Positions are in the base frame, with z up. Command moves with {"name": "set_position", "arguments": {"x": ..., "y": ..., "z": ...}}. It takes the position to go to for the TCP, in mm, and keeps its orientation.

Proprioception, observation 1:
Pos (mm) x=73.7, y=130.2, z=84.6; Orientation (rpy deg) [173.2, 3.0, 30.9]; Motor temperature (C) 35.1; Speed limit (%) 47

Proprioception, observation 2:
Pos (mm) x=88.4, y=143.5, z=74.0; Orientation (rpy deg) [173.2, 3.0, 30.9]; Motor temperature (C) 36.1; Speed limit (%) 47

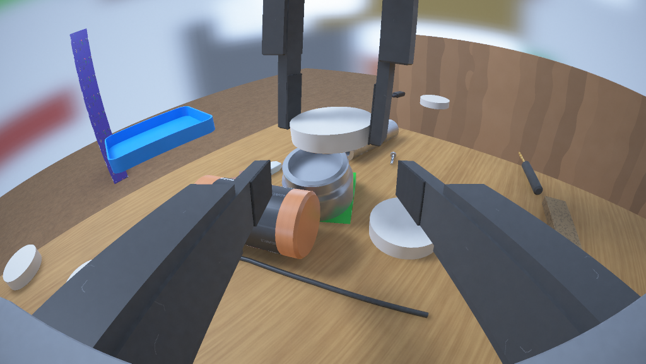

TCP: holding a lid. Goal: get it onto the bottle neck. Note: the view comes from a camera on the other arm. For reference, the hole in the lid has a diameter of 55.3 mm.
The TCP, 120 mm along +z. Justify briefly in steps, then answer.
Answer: Now at x=88.4, y=143.5, z=74.0
Move by x=0.0, y=0.0, z=120.0
x: 88.4 + 0.0 = 88.4
y: 143.5 + 0.0 = 143.5
z: 74.0 + 120.0 = 194.0
Answer: {"name": "set_position", "arguments": {"x": 88.4, "y": 143.5, "z": 194.0}}
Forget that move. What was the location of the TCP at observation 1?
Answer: x=73.7, y=130.2, z=84.6
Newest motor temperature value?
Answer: 36.1 C
